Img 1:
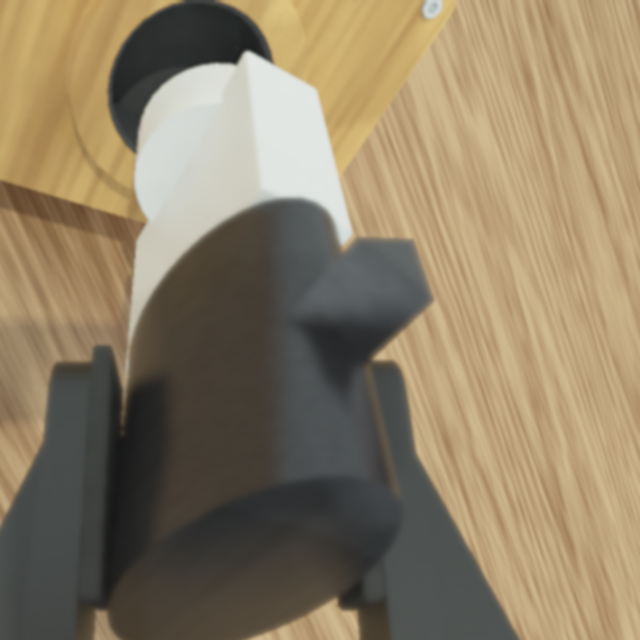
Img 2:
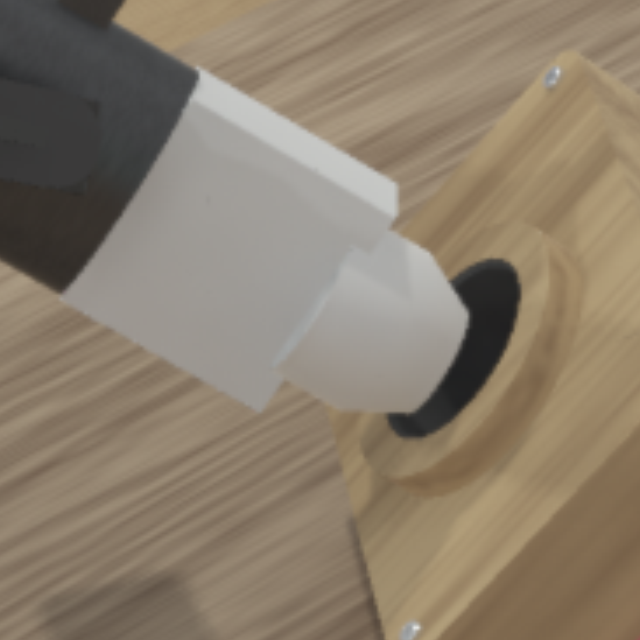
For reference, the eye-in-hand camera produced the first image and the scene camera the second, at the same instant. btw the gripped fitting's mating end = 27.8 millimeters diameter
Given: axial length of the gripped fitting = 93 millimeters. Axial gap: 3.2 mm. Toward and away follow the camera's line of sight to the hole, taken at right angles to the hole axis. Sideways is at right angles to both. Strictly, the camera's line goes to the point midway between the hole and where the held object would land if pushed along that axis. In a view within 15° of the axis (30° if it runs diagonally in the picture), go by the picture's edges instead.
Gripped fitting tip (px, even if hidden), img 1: (215, 116)
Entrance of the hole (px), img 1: (192, 92)
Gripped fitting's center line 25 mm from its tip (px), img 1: (219, 192)
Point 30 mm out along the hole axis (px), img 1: (237, 178)
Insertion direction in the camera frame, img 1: [-0.23, -0.73, 0.64]
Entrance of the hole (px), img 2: (452, 348)
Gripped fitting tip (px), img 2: (436, 361)
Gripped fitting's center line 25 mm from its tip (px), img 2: (297, 281)
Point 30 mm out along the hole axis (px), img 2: (303, 254)
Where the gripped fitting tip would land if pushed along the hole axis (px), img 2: (451, 371)
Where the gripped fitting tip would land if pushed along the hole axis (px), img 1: (211, 108)
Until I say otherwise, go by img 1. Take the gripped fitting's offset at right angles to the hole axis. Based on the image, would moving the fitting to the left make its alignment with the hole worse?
No
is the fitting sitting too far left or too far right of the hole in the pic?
too far right
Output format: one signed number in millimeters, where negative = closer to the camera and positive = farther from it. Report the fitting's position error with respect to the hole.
5
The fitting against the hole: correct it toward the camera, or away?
toward the camera
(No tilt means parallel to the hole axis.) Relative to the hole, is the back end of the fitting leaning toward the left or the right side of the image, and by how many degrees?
Toward the left side, 12.3 degrees
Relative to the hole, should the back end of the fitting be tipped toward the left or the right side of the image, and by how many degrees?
Toward the right side, 12.3 degrees
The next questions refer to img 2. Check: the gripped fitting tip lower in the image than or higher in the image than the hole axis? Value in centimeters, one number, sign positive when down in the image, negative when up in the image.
0.3
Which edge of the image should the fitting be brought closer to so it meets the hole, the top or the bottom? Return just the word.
top
